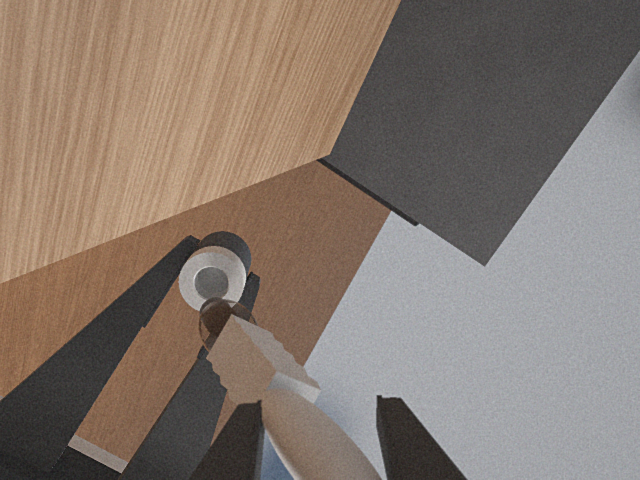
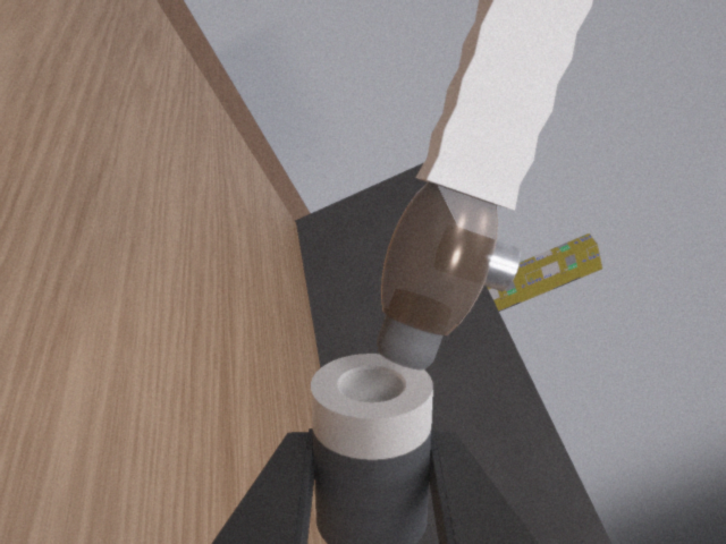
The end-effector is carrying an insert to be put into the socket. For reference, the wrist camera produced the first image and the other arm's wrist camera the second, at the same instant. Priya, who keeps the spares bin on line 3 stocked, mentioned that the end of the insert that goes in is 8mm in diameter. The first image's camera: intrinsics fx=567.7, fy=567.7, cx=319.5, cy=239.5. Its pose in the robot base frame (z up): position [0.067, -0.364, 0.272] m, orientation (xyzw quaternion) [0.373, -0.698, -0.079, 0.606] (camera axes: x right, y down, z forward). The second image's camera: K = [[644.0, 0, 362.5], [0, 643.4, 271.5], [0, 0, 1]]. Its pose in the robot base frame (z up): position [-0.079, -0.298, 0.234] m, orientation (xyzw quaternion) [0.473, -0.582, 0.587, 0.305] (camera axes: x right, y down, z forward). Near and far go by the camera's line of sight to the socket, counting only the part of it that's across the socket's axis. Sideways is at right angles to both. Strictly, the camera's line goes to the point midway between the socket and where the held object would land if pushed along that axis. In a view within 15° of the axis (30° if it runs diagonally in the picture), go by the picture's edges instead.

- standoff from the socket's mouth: 0.006 m
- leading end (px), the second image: [402, 359]
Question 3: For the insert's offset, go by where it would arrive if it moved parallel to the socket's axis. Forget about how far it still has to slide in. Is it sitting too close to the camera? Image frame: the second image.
Yes
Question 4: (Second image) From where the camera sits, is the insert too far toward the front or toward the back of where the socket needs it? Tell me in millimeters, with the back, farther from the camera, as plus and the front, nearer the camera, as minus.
-4 mm
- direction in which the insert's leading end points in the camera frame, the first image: [-0.42, -0.23, 0.88]
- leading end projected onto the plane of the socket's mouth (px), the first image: [216, 302]
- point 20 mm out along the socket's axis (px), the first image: [197, 311]
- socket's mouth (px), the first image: [211, 283]
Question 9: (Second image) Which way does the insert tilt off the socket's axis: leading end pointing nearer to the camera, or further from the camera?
nearer
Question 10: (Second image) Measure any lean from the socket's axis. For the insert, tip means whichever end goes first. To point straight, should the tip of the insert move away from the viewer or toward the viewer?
away
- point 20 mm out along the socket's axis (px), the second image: [371, 250]
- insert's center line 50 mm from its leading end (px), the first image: [283, 403]
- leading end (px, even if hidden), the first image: [213, 310]
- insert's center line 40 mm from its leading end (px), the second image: [509, 63]
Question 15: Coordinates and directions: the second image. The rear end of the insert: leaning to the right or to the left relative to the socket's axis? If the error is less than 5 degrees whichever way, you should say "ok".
right
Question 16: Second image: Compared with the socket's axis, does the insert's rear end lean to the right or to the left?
right
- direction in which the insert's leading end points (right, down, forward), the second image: [-0.32, 0.94, 0.14]
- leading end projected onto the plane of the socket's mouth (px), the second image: [401, 397]
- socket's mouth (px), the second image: [371, 383]
